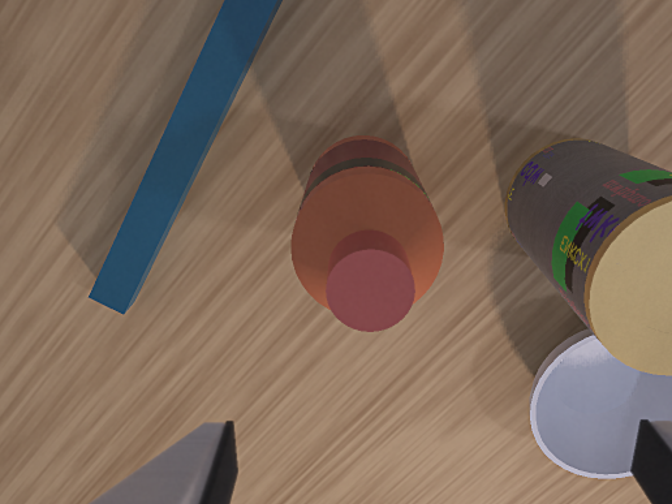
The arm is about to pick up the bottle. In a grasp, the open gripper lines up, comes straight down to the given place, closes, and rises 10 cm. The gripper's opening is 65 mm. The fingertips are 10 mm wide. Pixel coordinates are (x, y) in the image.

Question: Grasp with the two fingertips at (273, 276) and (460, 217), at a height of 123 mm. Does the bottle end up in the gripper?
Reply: Yes
